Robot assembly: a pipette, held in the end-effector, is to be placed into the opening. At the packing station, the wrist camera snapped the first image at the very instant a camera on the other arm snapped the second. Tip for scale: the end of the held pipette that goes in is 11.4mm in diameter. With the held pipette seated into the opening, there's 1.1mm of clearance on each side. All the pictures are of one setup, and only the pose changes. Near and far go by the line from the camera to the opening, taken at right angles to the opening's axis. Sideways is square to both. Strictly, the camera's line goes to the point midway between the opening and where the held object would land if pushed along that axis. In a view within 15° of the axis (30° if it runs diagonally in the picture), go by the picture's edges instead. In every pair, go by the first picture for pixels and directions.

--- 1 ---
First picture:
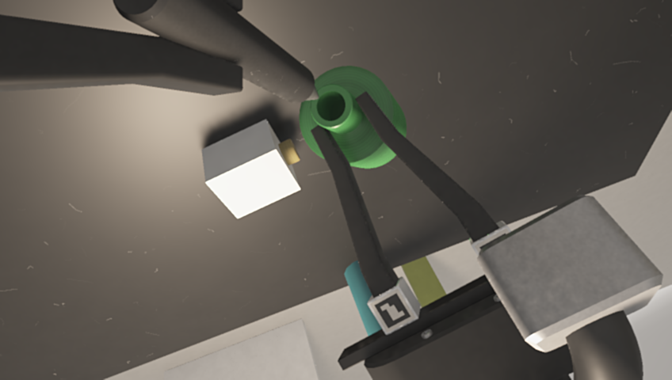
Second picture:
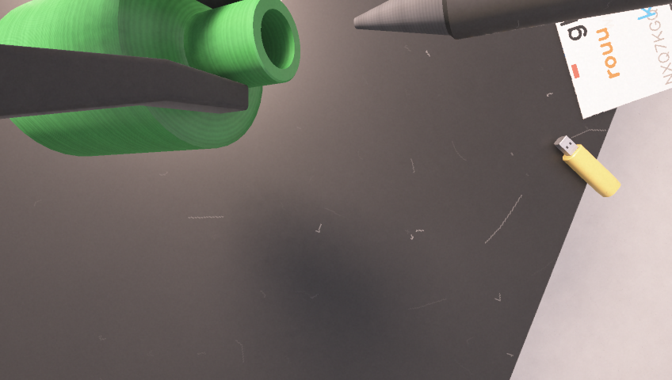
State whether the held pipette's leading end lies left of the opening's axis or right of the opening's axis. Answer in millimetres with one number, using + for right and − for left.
0.0

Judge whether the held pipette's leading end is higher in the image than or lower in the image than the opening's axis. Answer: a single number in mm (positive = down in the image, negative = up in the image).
0.0

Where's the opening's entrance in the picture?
[330, 106]

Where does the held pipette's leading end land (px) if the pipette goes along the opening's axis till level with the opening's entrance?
[330, 106]

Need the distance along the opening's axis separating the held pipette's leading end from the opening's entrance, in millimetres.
20.1

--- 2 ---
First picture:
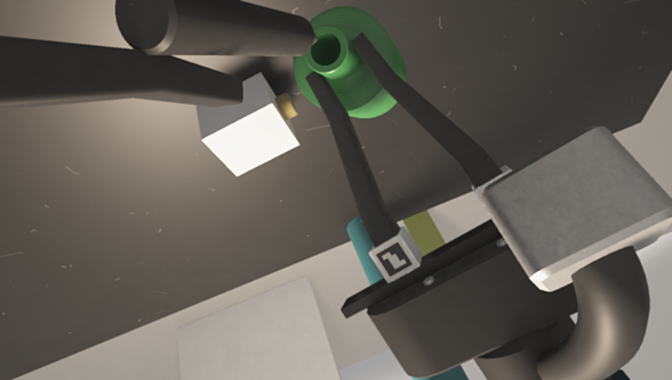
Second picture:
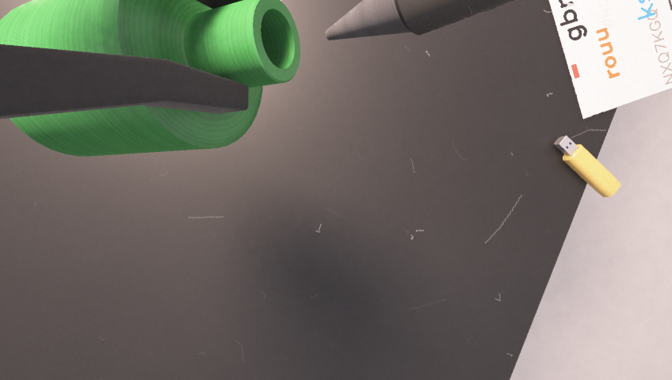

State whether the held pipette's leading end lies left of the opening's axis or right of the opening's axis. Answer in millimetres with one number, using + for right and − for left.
-0.1

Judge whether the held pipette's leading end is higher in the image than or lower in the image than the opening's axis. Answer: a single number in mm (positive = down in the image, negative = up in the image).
-1.5

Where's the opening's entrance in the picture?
[325, 49]

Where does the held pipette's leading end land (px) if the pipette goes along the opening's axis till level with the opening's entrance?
[325, 45]

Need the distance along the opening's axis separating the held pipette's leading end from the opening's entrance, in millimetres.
12.6

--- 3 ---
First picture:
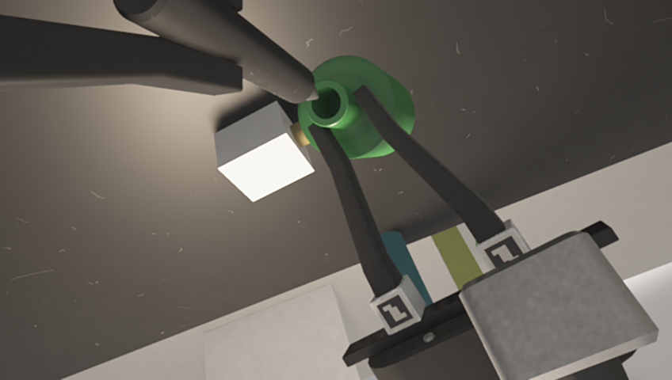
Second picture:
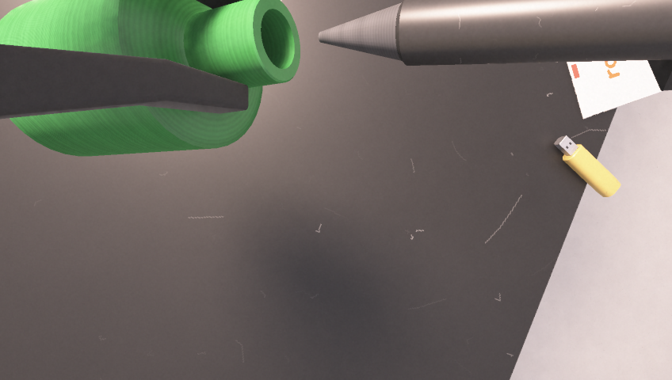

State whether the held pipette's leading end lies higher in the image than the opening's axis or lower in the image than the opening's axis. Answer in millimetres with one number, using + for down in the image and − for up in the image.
-1.5

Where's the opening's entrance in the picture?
[325, 103]

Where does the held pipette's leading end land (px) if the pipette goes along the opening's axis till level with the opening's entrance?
[326, 99]

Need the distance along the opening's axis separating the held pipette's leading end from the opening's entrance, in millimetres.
10.7

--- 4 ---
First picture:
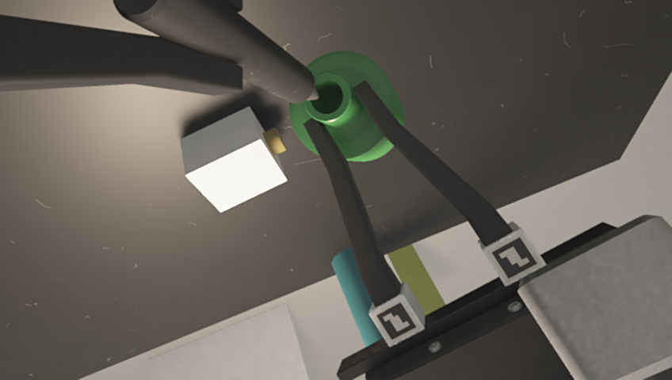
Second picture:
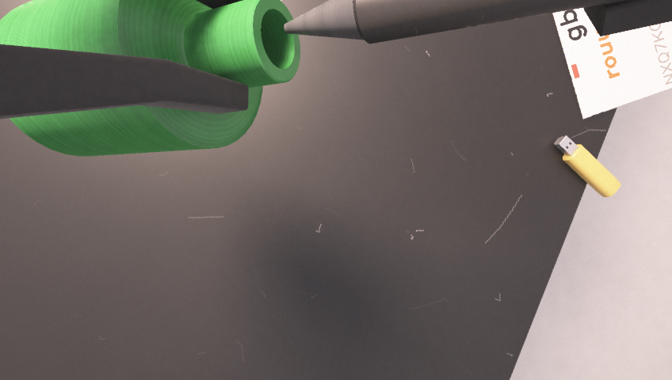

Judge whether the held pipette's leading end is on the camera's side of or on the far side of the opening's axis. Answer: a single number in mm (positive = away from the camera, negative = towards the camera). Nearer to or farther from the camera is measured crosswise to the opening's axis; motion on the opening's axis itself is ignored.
3.7

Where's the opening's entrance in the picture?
[326, 97]

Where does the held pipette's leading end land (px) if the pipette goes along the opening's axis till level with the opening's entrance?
[316, 96]

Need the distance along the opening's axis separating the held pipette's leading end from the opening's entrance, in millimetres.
0.5

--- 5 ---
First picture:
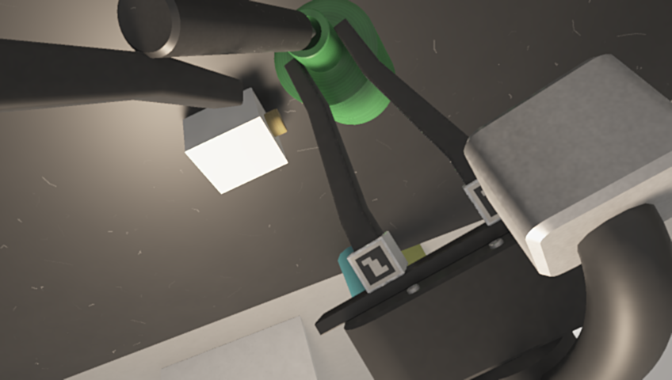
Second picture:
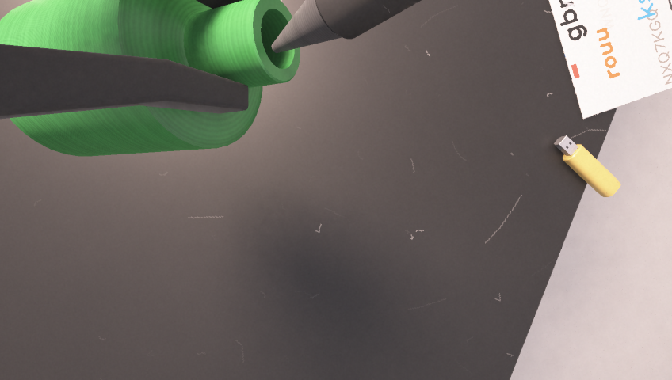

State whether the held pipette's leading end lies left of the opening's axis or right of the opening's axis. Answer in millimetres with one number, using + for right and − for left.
3.4

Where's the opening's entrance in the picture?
[305, 33]

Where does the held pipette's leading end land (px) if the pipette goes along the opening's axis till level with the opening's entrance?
[313, 32]

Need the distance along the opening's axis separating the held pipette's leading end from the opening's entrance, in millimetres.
0.5
